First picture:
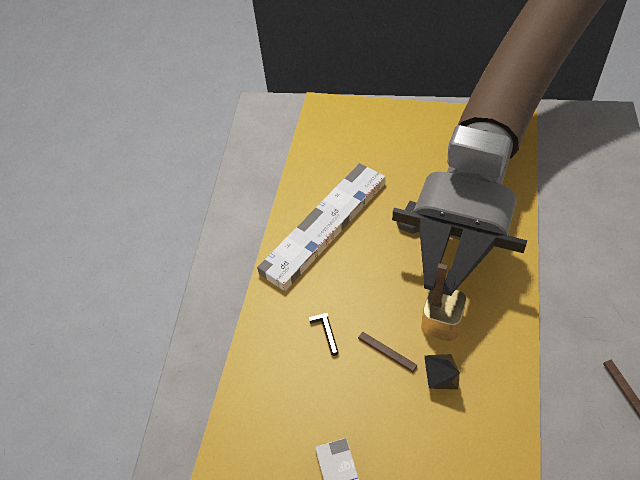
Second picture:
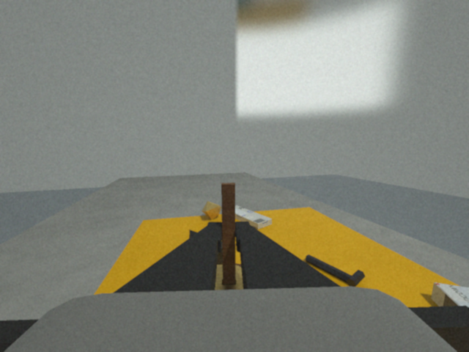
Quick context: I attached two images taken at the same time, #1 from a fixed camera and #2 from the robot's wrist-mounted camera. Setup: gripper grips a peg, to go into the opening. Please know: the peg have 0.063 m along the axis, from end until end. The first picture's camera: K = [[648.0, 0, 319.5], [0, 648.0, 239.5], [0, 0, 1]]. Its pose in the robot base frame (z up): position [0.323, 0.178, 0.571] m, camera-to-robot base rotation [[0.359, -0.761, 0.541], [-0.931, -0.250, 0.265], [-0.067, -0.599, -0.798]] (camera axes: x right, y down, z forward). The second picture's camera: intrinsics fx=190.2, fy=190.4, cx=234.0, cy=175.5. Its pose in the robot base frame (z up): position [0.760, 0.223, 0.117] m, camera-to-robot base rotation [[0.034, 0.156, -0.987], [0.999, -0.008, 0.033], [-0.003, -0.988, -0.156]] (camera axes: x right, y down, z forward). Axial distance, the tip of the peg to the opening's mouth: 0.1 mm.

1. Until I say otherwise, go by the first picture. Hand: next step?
It's lined up and straight, so guide it straight in.
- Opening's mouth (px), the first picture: (437,303)
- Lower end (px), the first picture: (437,303)
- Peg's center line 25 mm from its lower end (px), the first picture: (439,289)
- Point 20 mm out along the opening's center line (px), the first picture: (438,292)
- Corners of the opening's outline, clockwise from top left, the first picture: (433,299), (442,302), (440,307), (431,304)
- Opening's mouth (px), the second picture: (229,281)
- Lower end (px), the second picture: (229,281)
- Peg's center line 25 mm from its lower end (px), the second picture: (228,244)
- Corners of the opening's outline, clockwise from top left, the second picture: (222,278), (236,278), (236,284), (221,285)
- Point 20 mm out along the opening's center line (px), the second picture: (228,252)
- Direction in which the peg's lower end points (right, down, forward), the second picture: [0.00, 0.99, 0.16]
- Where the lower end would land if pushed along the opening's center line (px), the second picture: (229,281)
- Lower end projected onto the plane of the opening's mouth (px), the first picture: (437,303)
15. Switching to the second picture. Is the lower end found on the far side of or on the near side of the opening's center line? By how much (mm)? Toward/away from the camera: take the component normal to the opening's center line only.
0.1 mm to the far side
